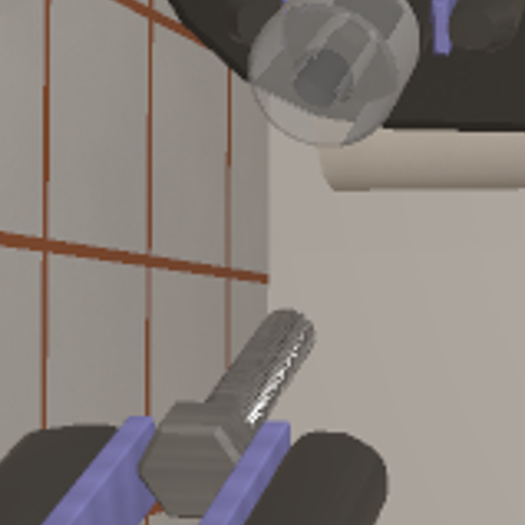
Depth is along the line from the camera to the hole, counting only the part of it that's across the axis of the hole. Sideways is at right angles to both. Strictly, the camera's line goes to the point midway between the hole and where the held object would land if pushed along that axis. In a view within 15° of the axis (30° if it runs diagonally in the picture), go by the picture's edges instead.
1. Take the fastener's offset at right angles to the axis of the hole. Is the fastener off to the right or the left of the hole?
It's off to the right.
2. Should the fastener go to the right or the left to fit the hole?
It should go to the left.
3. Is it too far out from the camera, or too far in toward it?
Too far out from the camera, 4 mm.
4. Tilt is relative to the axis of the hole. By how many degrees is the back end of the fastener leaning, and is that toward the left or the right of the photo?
3°, toward the left.
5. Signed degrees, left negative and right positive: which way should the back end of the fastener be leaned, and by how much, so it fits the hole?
+3°
